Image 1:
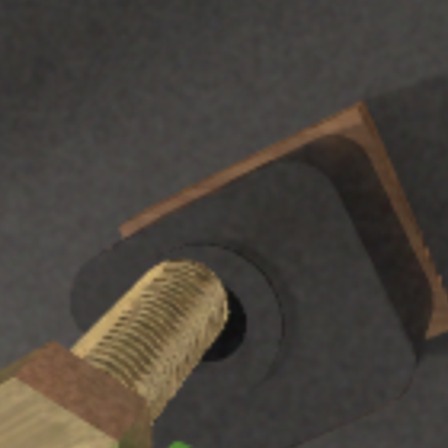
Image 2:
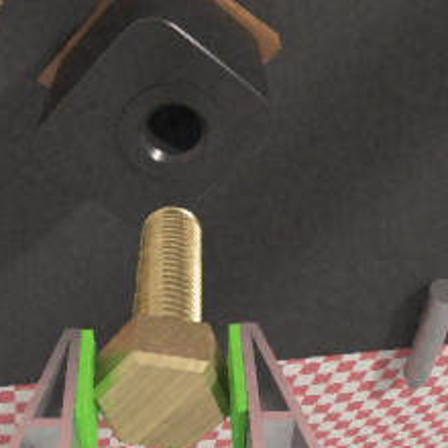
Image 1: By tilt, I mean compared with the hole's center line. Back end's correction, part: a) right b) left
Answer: a
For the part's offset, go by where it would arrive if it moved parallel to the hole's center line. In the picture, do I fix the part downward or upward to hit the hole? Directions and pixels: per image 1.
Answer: Fix it downward in the picture.
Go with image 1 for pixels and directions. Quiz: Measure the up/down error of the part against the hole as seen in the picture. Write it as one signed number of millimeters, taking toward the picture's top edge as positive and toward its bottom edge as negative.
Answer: +11.9 mm
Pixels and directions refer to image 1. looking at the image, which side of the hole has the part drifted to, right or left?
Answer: right
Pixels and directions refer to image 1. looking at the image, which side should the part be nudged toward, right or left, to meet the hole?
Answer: left
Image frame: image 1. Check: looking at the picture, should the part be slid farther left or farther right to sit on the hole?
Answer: Farther left
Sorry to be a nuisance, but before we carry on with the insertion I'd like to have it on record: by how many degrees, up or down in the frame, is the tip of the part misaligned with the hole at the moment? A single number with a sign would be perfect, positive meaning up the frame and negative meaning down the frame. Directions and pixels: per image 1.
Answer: +6°
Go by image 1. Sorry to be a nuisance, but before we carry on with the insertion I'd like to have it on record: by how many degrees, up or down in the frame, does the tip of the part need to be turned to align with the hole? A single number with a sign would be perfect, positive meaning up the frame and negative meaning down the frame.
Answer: -6°
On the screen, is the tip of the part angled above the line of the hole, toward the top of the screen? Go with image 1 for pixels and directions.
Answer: Yes
